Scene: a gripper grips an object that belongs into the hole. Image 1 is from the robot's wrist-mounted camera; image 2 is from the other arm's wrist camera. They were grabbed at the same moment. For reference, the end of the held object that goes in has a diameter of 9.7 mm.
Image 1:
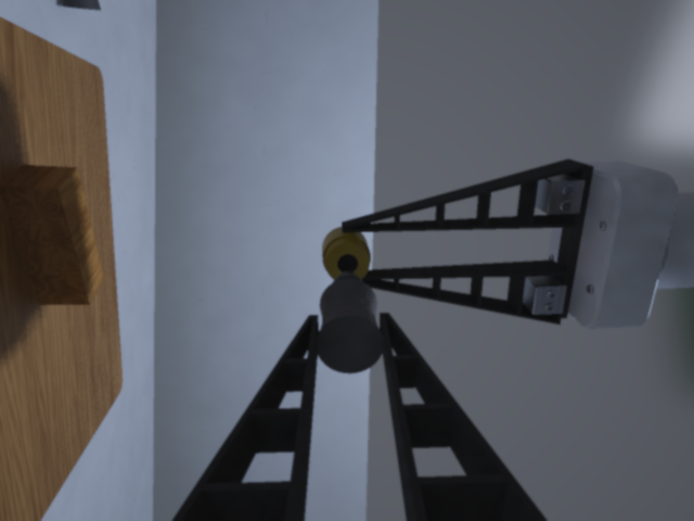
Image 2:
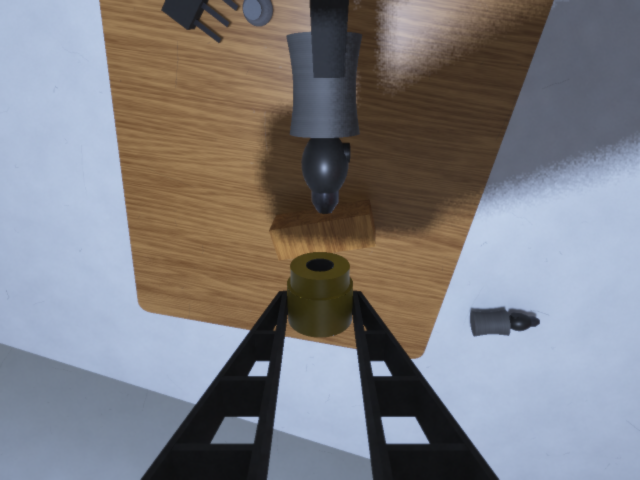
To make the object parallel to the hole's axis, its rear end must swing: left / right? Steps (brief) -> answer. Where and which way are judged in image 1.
Tip at (347, 277)
50 mm back along its center line: (349, 334)
If it were straight, that would be at (357, 333)
The difference has a component of 7.7 px left
At about 2.79 px/mm, that's 7.7 / 2.79 = 2.8 mm
Its rear end leans asin(2.8 / 50) = 3° that way, so its tip points right
So: right

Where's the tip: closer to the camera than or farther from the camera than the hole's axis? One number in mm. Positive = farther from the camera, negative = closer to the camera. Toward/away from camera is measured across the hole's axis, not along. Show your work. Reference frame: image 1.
Image 1: tip at (347, 277), hole at (347, 263)
Image 2: tip at (325, 211), hole at (320, 264)
Let g be the gap along the axis, d the offset away from image 1's camera, and s the offset to the right in image 1
s ≈ -1.2 mm
In image 1 it looks 6.0 mm out along the axis: 0.38 g + 0.93 d + 0.01 s = 6.0
In image 2 it looks 19.1 mm out along the axis: 0.88 g - 0.06 d - 0.46 s = 19.1
Solving: g = 20.9 mm, d = -2.1 mm
So: -2.1

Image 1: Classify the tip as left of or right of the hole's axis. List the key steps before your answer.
Tip at (347, 277), hole at (347, 263)
Gap along the axis ≈ 20.8 mm
Pushed straight in, it lands at (344, 260)
Its miss has a component of 2.3 px left
Scale that way ≈ 1.96 px/mm
Offset = 2.3 / 1.96 = 1.2 mm
So: left
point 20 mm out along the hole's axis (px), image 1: (350, 279)
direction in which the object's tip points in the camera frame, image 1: [-0.01, -0.38, 0.93]
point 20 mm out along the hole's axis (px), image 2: (320, 215)
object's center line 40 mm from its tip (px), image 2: (324, 94)
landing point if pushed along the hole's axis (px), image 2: (324, 263)
